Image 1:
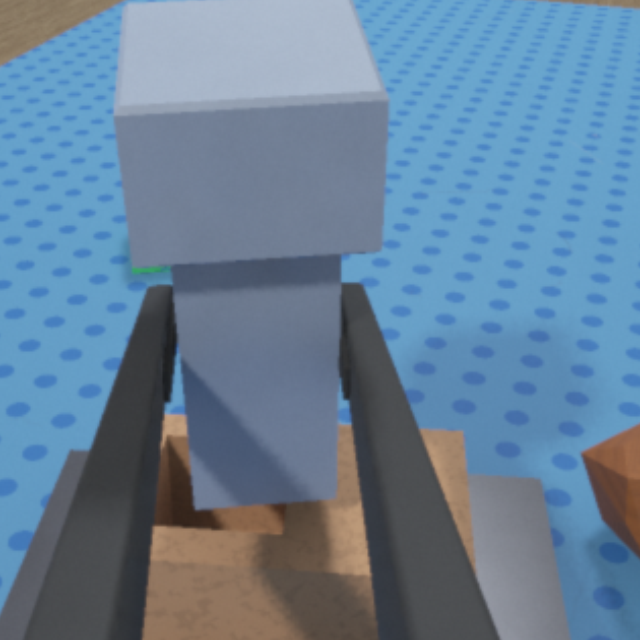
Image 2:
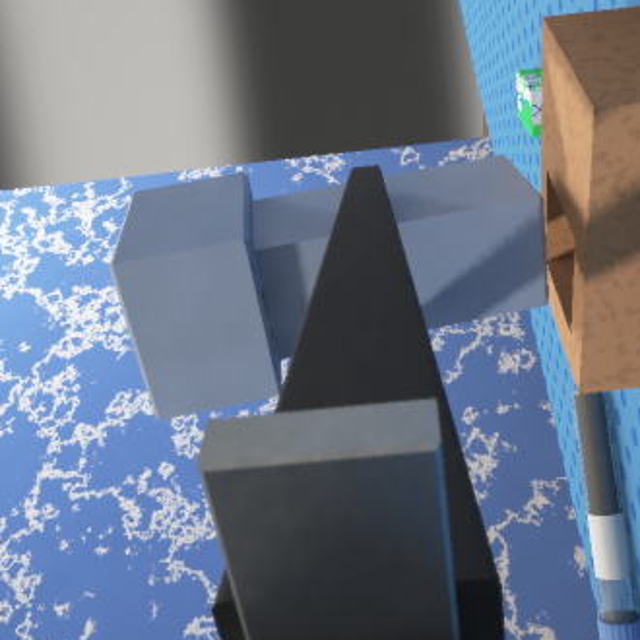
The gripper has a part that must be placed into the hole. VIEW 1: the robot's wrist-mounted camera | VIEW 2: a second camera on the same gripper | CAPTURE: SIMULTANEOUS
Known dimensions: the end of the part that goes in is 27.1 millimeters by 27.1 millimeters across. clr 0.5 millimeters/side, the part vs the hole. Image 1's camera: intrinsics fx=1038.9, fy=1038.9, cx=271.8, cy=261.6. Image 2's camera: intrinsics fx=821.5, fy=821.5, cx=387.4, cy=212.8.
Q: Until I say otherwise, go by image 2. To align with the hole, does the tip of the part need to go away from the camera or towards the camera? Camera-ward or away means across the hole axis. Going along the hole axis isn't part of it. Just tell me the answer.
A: away
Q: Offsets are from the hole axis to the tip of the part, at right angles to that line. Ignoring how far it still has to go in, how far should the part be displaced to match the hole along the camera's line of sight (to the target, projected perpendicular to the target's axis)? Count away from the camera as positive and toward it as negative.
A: +5 mm
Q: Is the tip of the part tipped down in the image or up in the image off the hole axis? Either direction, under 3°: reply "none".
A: up
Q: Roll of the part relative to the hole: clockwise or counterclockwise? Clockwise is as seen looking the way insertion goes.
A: counterclockwise
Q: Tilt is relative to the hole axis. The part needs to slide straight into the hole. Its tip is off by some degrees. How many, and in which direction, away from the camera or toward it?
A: 6 degrees, away from the camera.
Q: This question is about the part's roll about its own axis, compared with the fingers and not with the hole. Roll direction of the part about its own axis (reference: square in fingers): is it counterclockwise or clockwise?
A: counterclockwise
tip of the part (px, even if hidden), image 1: [261, 456]
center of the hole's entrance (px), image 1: [220, 481]
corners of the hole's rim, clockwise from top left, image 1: [166, 434], [294, 442], [282, 534], [139, 524]
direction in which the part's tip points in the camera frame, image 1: [0.02, 0.81, 0.59]
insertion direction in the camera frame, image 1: [0.01, 0.88, 0.48]
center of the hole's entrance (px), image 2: [558, 251]
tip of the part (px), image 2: [528, 226]
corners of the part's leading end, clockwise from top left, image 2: [509, 159], [543, 198], [549, 297], [515, 250]
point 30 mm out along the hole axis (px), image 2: [434, 265]
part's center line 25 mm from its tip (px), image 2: [424, 246]
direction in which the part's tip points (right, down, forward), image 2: [0.98, -0.18, 0.09]
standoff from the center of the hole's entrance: 7 mm
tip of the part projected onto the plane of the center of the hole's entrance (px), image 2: [559, 223]
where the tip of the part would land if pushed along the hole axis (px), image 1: [261, 484]
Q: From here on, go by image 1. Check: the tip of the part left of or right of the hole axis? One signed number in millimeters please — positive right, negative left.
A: 8
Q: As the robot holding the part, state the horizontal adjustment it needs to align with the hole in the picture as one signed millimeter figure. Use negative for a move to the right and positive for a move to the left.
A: +8 mm
